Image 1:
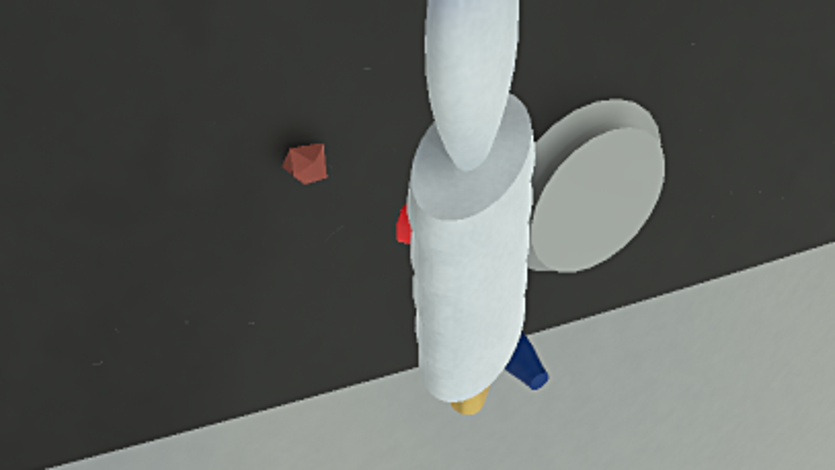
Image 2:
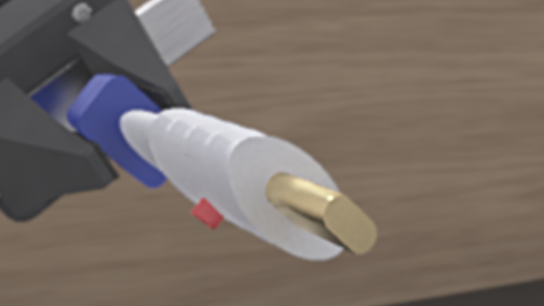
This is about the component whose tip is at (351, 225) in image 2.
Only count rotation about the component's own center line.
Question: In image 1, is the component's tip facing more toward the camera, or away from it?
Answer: away
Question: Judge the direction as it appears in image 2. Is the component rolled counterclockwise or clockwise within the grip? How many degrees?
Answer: 16° counterclockwise
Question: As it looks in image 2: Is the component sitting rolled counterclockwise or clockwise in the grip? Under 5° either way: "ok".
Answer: counterclockwise
